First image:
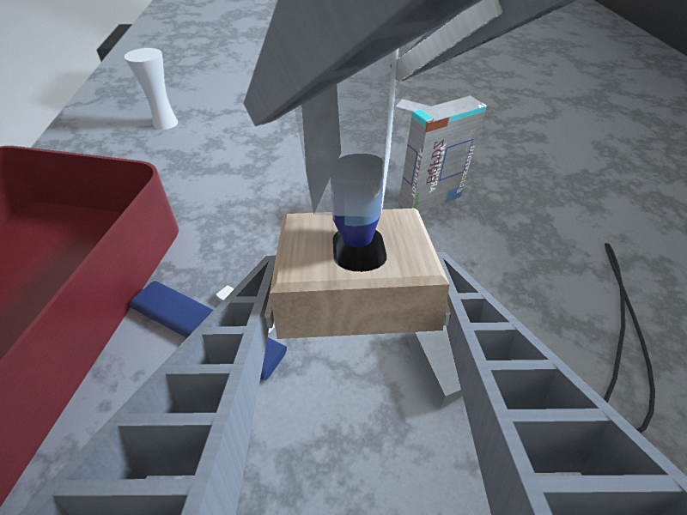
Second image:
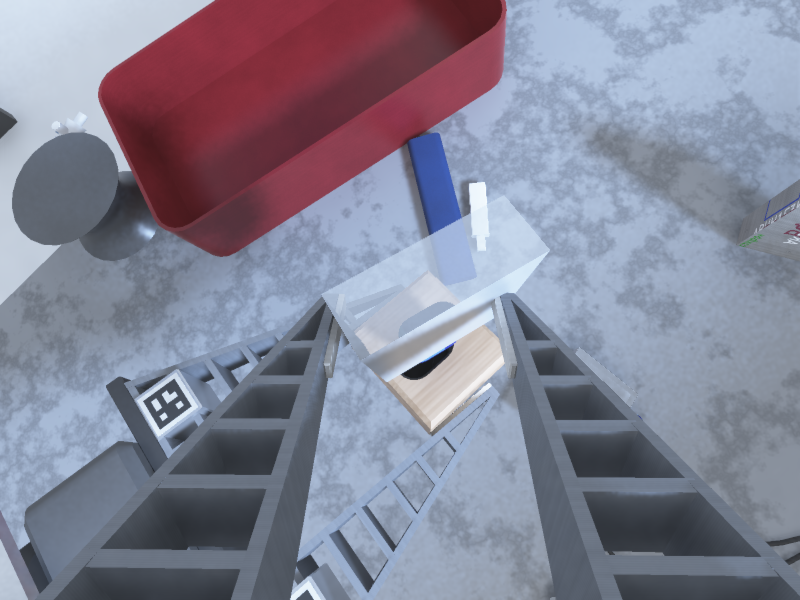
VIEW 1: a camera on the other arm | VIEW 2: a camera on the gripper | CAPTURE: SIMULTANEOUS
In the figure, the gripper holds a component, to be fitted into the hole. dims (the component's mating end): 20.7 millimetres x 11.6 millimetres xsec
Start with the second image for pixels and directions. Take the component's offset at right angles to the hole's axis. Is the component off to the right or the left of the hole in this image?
The right
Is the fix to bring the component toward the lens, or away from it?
Toward the lens, 1.4 mm.
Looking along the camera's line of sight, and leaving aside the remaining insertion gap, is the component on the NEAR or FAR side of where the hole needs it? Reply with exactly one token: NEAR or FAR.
FAR
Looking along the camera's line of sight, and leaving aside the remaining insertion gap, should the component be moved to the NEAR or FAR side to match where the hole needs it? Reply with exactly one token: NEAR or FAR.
NEAR
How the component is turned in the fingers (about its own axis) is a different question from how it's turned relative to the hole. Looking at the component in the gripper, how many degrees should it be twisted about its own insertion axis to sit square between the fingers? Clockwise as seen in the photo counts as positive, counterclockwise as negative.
32°
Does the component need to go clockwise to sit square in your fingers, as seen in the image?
Yes
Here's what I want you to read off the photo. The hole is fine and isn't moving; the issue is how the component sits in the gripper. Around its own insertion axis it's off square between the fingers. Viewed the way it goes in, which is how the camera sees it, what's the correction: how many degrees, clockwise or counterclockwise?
32 degrees clockwise
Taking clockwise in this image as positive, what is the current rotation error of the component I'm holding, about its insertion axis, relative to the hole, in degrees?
+11°
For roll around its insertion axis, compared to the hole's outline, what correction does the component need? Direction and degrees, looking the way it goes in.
Counterclockwise 11°
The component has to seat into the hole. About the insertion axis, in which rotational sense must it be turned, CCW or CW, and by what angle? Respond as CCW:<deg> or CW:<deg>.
CCW:11
